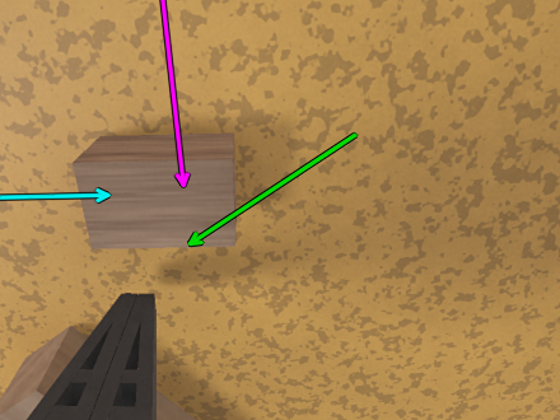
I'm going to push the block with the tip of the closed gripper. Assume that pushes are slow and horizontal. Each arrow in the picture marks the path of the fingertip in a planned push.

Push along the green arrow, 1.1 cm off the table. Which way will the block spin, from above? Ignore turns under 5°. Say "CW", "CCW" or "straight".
CW
